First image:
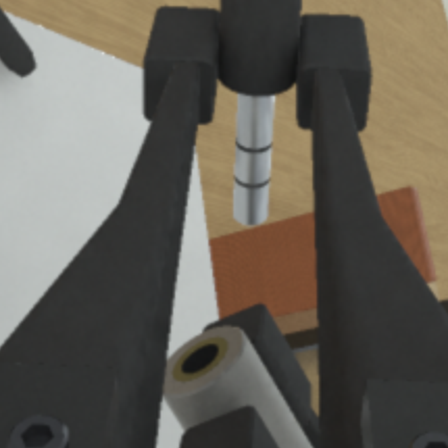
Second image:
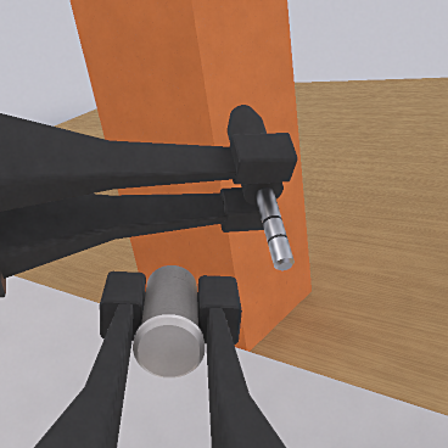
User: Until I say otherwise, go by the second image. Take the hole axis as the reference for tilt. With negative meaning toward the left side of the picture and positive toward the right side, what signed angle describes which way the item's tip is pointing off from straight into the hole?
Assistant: +3°

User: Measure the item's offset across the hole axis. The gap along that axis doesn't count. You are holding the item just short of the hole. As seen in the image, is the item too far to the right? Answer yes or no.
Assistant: Yes

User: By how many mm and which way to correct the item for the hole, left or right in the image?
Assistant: 34.9 mm left

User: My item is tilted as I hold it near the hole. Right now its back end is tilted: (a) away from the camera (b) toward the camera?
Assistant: b

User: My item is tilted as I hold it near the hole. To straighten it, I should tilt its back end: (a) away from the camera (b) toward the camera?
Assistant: a
